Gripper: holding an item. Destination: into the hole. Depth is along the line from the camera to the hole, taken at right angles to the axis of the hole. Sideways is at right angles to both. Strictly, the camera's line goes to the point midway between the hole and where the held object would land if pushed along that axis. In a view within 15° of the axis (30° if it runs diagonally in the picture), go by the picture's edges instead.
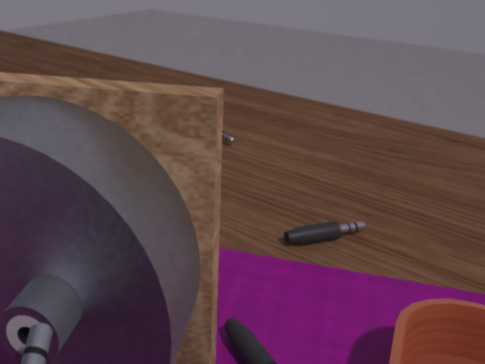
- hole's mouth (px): (27, 336)
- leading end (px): (42, 326)
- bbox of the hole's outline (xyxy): [17, 326, 38, 346]
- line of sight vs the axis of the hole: 47 deg
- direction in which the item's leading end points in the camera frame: [0.10, -0.62, 0.78]
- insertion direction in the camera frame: [0.29, -0.27, 0.92]
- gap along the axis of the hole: 3.9 mm
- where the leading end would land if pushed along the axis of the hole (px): (53, 312)
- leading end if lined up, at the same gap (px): (16, 351)
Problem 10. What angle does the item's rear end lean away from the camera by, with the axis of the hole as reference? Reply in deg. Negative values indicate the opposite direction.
+13
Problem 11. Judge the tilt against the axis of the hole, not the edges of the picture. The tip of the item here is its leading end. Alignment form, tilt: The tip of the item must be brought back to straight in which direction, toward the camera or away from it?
The tip must be brought back 13° away from the camera.
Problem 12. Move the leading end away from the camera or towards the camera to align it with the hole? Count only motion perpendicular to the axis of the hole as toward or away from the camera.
away
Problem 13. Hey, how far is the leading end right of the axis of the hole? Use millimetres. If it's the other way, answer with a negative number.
+1.0
